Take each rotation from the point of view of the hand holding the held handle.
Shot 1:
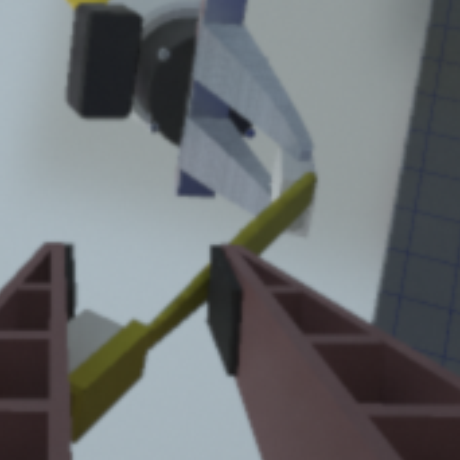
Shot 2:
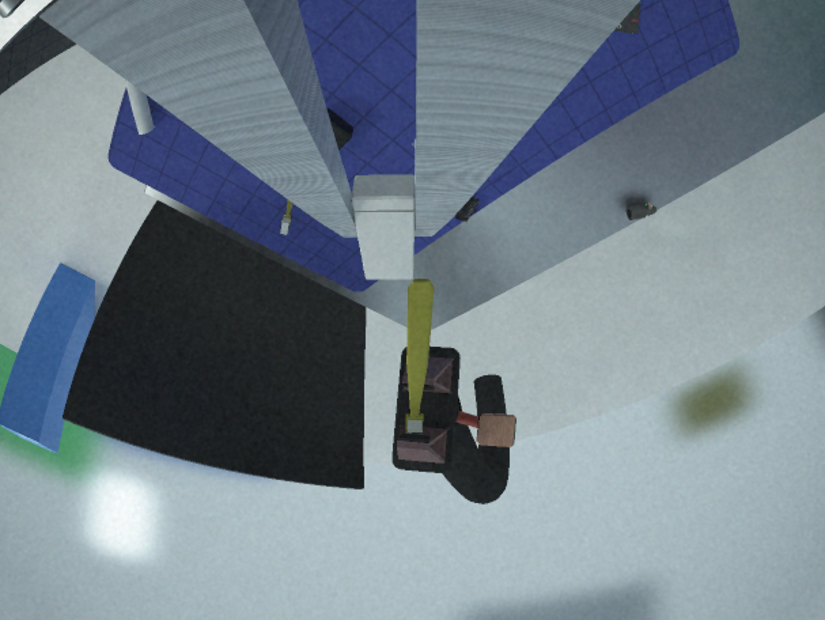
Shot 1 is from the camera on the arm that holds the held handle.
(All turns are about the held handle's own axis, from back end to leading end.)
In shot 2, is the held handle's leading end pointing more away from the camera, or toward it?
toward

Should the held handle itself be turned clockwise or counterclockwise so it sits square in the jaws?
counterclockwise
